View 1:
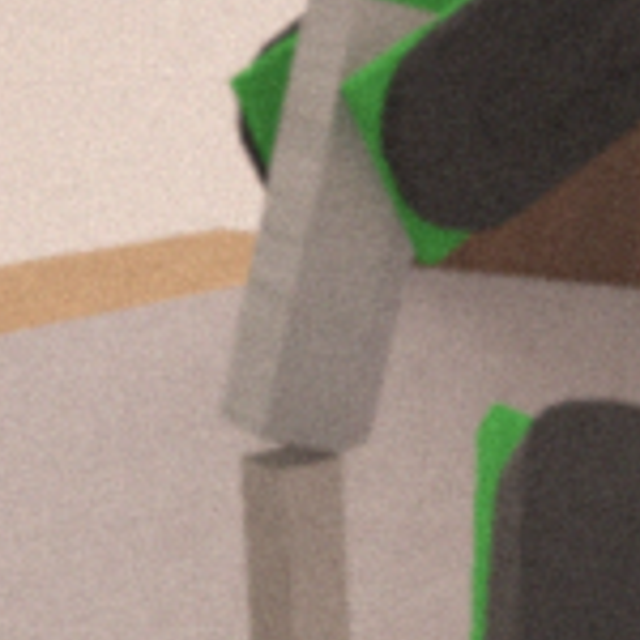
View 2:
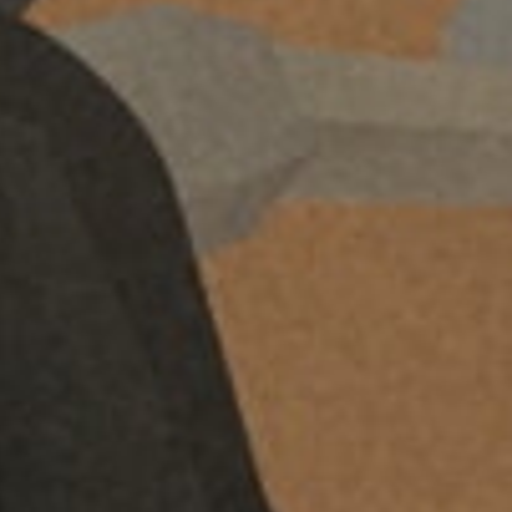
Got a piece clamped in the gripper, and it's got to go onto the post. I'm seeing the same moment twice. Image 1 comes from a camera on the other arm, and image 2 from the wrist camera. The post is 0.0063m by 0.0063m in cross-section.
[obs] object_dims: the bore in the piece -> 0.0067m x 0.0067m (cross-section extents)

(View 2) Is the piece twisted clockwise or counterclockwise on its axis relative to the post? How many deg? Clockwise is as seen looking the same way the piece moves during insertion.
0 degrees
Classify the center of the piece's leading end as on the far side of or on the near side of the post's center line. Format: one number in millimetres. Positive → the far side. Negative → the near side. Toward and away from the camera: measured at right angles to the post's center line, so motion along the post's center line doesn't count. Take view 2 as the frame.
-1.6
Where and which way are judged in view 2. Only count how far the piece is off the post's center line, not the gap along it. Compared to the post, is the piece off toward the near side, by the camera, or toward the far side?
Toward the near side, 1.6 mm.
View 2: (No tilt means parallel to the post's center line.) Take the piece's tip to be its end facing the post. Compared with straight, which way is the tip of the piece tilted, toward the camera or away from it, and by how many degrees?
Away from the camera, 4°
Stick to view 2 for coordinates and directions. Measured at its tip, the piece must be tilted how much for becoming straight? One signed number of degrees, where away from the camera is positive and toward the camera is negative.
-4°
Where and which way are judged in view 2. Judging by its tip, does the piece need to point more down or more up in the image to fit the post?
down
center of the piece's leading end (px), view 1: (294, 431)
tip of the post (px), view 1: (291, 456)
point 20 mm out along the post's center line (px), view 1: (279, 214)
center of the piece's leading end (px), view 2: (210, 117)
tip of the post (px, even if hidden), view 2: (208, 116)
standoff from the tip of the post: 1.7 mm
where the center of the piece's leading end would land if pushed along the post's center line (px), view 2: (232, 118)
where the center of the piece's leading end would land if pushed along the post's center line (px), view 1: (295, 450)
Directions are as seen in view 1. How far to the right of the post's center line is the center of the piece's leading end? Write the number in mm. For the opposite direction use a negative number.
0.4
